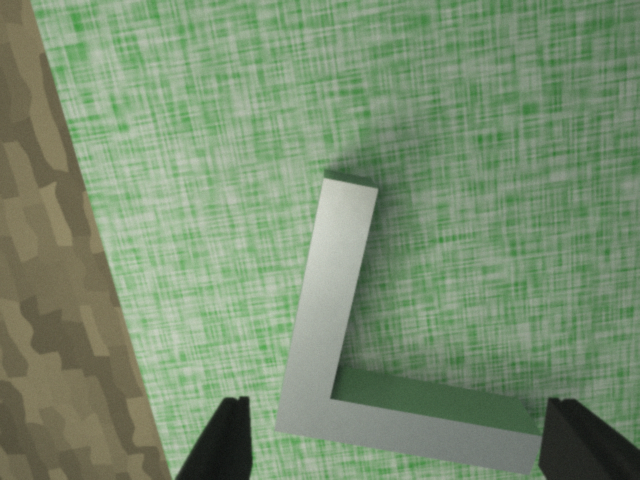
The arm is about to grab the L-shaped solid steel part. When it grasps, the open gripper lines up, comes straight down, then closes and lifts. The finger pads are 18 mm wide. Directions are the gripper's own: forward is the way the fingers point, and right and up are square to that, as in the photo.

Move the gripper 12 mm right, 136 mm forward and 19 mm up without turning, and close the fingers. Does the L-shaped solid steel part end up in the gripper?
No.
